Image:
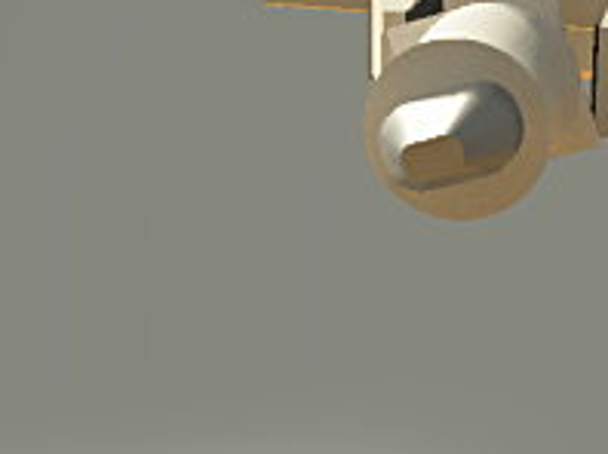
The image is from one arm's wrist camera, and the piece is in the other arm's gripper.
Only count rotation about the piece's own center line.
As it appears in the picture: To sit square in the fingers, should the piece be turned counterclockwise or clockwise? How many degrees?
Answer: Clockwise, 20°
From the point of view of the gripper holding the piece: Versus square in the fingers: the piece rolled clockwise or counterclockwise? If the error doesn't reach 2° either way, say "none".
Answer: Clockwise
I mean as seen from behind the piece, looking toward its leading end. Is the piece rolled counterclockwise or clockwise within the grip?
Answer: Clockwise
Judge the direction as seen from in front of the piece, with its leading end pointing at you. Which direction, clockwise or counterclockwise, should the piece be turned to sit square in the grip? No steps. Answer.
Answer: Clockwise
